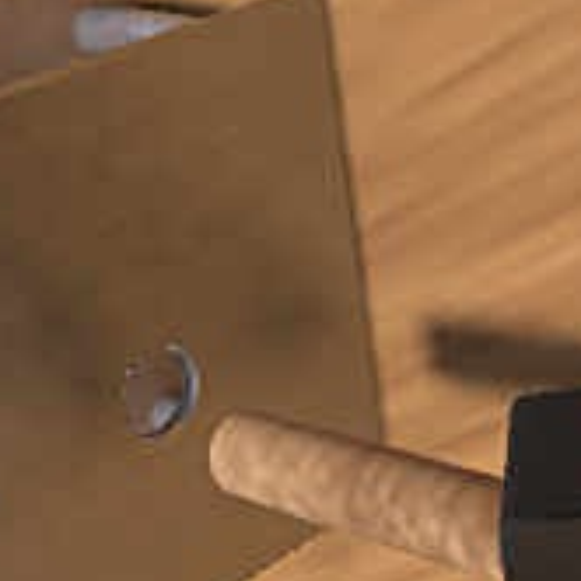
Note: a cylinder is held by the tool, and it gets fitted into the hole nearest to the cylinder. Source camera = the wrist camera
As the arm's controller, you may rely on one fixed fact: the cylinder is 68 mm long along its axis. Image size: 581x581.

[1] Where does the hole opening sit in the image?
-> (160, 393)

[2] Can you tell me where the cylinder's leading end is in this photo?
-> (246, 452)

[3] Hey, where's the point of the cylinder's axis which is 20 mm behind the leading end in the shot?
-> (394, 497)

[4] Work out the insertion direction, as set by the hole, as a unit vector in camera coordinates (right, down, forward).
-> [-0.83, -0.21, 0.51]

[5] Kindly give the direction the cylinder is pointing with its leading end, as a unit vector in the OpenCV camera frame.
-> [-0.74, -0.17, 0.65]

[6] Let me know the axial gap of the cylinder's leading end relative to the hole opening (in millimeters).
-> 10.9

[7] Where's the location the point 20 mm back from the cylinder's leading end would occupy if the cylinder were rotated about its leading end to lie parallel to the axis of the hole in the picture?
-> (422, 505)

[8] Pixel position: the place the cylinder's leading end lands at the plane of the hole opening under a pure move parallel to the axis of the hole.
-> (159, 426)

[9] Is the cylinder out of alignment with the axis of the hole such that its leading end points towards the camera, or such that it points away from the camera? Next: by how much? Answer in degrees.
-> 10 degrees away

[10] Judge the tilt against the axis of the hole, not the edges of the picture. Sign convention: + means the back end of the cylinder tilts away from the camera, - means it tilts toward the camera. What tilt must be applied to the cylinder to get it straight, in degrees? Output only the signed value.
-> +10

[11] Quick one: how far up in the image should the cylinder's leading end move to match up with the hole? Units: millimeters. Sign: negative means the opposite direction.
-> 2.9

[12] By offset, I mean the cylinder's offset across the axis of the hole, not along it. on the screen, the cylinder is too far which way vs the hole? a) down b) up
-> a
